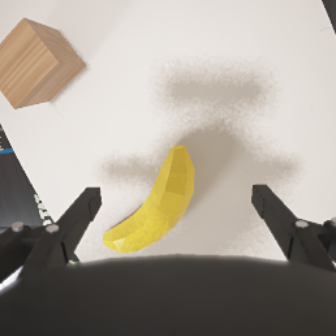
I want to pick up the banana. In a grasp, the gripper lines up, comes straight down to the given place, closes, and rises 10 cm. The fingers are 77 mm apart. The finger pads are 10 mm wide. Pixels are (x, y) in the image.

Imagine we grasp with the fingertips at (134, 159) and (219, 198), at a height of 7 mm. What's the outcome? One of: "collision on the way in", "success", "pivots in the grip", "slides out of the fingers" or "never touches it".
success
